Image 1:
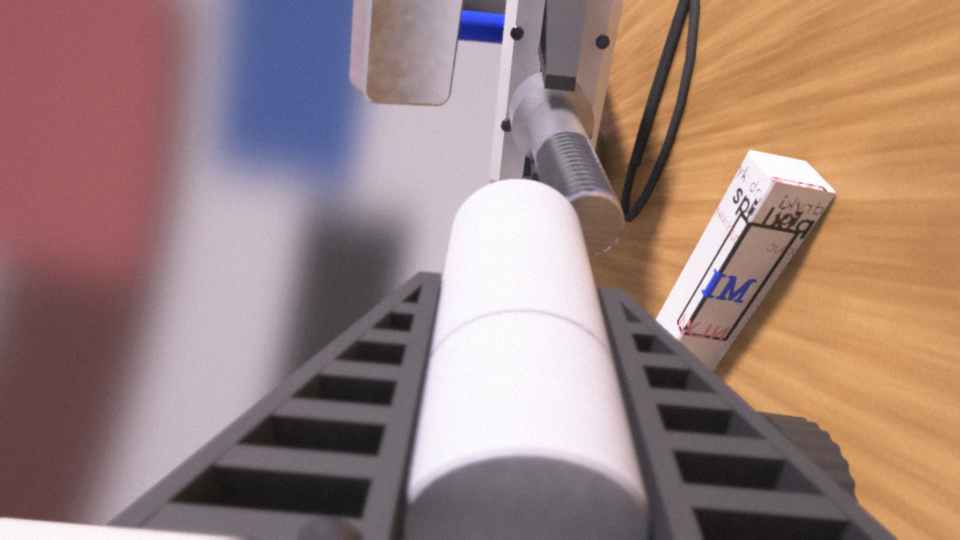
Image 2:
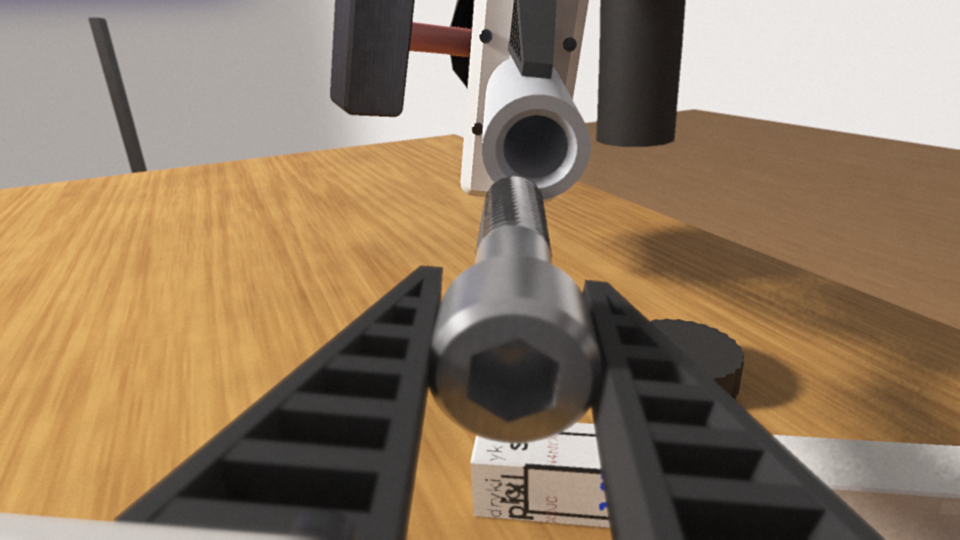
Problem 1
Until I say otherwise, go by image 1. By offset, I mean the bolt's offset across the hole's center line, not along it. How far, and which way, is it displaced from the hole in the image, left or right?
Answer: 15.2 mm right
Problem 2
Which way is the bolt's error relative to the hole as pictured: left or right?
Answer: Right
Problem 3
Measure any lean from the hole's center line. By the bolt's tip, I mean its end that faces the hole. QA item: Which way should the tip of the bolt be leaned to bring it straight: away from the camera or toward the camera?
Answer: The tip should be leaned 3° toward the camera.
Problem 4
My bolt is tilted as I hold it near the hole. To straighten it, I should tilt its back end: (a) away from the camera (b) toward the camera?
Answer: a
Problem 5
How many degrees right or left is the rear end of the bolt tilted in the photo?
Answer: 3° left.
